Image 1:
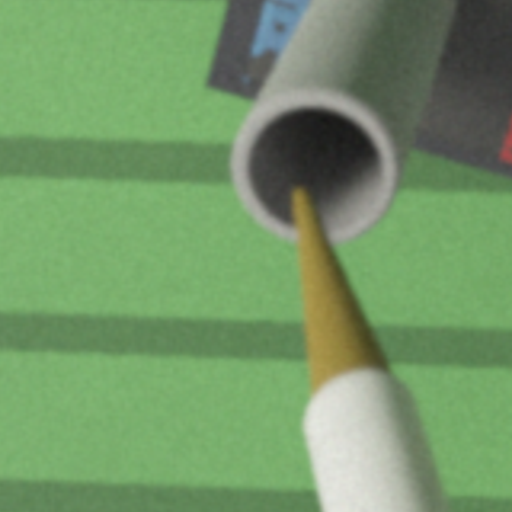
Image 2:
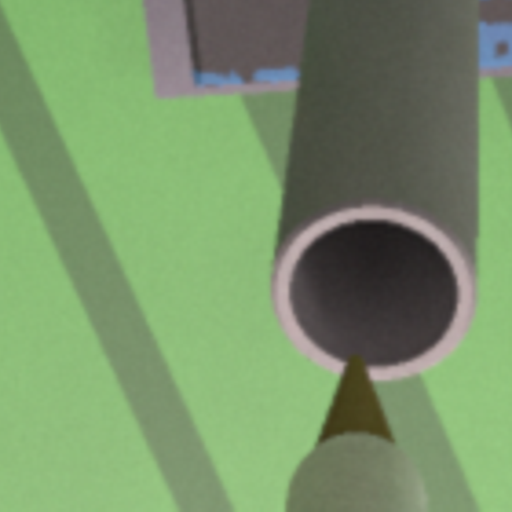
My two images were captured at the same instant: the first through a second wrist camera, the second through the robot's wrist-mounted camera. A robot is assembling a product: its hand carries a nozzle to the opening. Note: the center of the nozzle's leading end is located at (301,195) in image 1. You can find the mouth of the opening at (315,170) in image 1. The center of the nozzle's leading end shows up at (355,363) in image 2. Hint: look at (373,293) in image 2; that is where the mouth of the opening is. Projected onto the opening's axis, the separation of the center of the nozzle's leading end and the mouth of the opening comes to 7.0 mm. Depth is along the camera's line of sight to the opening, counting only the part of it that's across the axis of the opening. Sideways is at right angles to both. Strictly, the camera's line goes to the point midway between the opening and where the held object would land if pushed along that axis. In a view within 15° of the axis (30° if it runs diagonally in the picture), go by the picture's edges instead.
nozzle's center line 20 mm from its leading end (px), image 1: (345,356)
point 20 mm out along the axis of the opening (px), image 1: (268,280)
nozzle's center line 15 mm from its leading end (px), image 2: (355,437)
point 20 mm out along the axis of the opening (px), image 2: (359,501)
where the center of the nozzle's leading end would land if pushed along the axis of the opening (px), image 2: (360,296)
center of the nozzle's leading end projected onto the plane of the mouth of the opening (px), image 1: (316,160)
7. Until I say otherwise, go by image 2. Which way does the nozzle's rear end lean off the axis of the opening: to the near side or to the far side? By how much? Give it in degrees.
20 degrees to the near side
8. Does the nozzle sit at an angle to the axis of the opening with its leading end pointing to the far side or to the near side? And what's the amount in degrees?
20 degrees to the far side
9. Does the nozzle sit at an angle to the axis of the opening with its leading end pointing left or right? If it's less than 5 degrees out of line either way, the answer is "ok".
ok
